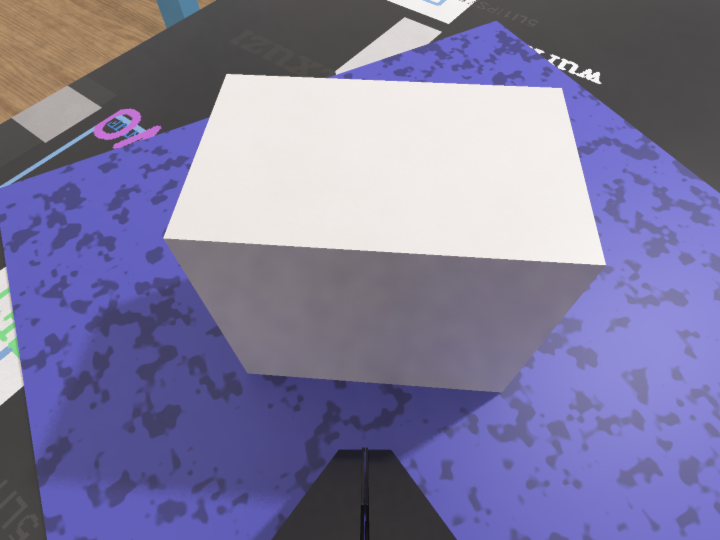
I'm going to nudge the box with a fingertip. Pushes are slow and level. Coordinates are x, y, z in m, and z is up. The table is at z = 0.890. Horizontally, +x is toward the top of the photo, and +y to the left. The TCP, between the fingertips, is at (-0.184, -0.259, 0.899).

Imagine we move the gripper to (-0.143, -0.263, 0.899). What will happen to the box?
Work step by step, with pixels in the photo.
The push goes from (365, 461) to (375, 325).
In the photo, it goes mostly up.
The center of mass is at (380, 252). Projected to the push's height, it's at (378, 300).
The push's line passes through the center of mass.
Pushing up, through the center of mass, slides it with almost no turn.
Answer: It slides along with almost no turn.

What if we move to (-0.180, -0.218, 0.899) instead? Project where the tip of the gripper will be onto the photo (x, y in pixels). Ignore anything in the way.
(218, 443)

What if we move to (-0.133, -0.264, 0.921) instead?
(378, 261)
